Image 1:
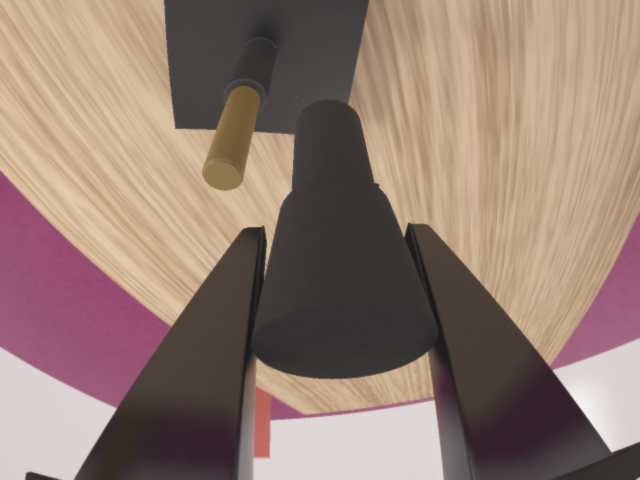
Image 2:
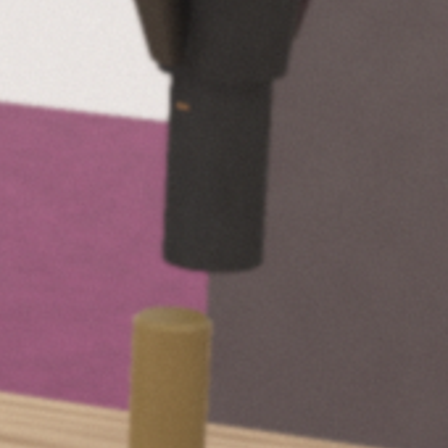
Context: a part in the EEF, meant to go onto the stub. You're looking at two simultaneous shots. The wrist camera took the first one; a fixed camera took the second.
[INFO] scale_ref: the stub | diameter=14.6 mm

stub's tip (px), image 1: (222, 176)
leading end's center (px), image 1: (328, 128)
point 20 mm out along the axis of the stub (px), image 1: (211, 219)
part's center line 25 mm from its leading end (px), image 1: (332, 181)
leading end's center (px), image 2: (212, 260)
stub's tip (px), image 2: (172, 315)
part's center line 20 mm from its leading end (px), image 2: (217, 160)
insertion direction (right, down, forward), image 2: [-0.04, 0.95, 0.32]
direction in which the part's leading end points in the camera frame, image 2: [-0.04, 0.95, 0.32]
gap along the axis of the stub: 0.7 mm
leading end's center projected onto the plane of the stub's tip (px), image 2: (212, 264)
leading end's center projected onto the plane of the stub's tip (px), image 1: (328, 127)

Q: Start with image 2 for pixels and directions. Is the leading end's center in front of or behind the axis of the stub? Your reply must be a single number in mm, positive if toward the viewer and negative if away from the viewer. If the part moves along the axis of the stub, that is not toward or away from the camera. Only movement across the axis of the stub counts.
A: -39.2

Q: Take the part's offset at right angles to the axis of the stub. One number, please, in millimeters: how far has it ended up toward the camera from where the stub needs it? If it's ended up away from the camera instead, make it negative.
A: -39.2 mm

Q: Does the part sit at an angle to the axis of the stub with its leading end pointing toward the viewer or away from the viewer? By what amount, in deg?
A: 0 degrees
